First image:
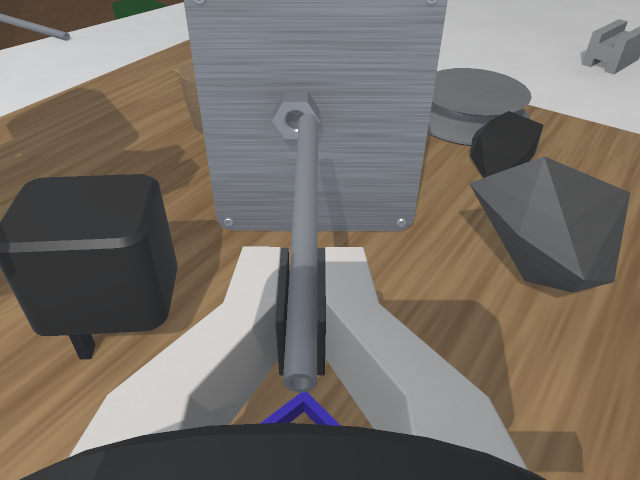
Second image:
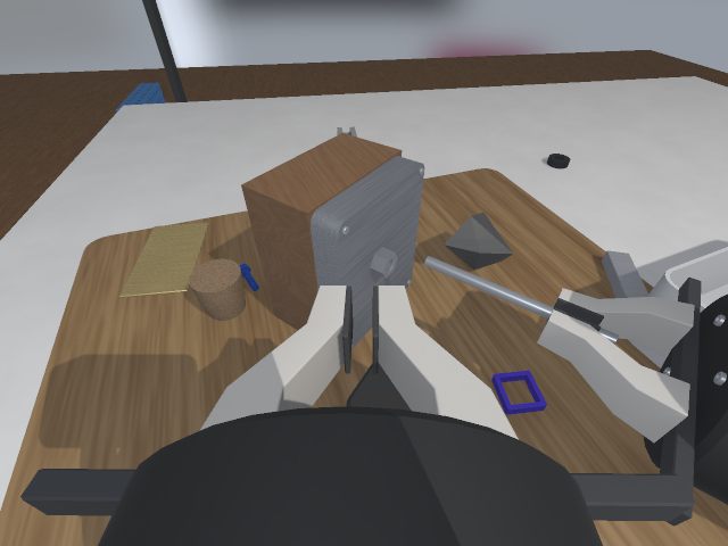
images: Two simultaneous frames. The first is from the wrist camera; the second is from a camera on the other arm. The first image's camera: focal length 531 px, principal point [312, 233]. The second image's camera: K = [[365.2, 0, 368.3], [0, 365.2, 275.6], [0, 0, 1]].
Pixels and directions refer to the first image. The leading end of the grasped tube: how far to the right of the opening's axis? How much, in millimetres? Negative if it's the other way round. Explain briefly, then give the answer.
Tip at [308, 122], opening at [295, 120]
Gap along the axis ≈ 21.2 mm
Pushed straight in, it lands at [309, 93]
Its miss has a component of 12.1 px right
Scale that way ≈ 2.76 px/mm
Offset = 12.1 / 2.76 = 4.4 mm
Answer: 4.4

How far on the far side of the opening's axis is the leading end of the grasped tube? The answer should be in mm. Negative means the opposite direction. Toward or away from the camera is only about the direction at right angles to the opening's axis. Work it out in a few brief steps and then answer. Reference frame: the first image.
The first image: tip at [308, 122], opening at [295, 120]
The second image: tip at [426, 260], opening at [390, 265]
Let g be the gap along the axis, d the offset away from the first image's camera, and s the offset to the right in the first image
s ≈ 4.4 mm
In the first image it looks 0.1 mm out along the axis: 0.47 g + 0.88 d - 0.02 s = 0.1
In the second image it looks 18.0 mm out along the axis: 0.93 g + 0.25 d + 0.28 s = 18.0
Solving: g = 21.0 mm, d = -11.0 mm
Answer: -11.0

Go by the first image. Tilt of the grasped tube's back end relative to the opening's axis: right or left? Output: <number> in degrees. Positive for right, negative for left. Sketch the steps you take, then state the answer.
Tip at [308, 122]
50 mm back along its center line: [305, 217]
If it were straight, that would be at [305, 217]
The difference has a component of 0.0 px right
At about 3.95 px/mm, that's 0.0 / 3.95 = 0.0 mm
Its back end leans asin(0.0 / 50) = 0° that way
Answer: 0
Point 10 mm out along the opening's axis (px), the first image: [294, 134]
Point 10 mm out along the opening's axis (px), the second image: [404, 272]
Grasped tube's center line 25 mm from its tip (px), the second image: [467, 278]
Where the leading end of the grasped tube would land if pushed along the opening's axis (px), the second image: [395, 247]

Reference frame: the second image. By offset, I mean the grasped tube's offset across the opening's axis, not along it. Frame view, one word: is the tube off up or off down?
up
